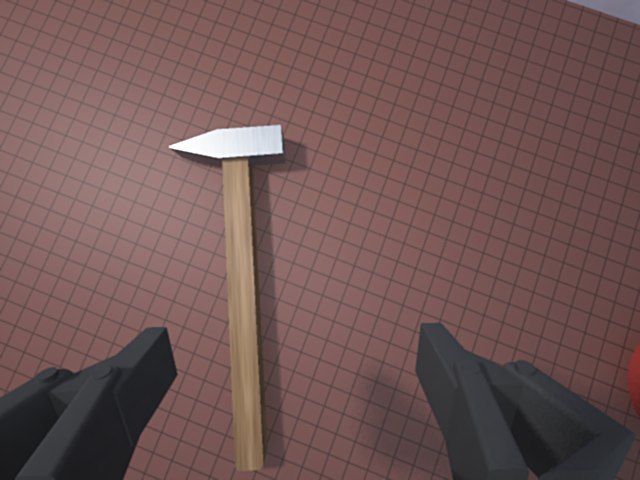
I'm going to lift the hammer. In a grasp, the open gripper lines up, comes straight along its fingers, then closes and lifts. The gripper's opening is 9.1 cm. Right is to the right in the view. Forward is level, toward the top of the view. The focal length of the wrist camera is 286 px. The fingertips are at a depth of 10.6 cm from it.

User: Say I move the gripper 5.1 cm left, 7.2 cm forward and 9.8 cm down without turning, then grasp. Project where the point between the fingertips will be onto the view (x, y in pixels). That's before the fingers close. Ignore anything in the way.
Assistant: [237, 210]

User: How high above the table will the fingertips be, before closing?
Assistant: 0.9 cm

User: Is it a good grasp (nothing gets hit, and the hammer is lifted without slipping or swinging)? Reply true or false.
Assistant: true
